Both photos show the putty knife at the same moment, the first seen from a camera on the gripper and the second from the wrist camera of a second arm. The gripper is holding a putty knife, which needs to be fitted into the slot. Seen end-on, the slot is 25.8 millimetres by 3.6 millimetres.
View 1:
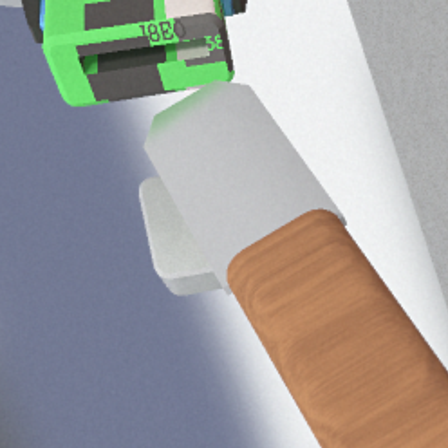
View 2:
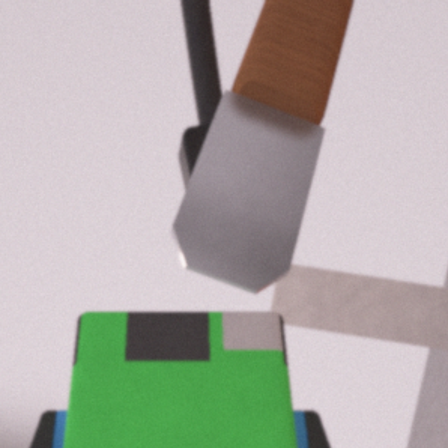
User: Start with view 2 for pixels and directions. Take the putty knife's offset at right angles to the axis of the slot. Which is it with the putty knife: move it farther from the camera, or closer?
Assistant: Move it farther from the camera, 3.7 mm.

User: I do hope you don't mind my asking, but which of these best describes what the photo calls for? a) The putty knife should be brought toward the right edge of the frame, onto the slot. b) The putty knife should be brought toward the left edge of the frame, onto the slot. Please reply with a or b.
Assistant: b

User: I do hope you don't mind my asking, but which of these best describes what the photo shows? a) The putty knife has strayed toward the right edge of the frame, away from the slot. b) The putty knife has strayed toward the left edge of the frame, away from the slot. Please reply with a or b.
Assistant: a

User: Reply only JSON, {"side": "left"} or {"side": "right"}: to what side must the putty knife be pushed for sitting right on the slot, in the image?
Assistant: {"side": "left"}

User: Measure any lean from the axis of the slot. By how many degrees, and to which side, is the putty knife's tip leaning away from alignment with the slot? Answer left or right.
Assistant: 14.8 degrees, left

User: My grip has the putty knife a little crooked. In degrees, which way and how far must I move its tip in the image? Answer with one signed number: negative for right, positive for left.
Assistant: -14.8°

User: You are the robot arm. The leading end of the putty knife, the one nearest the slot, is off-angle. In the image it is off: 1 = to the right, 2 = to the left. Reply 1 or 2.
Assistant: 2
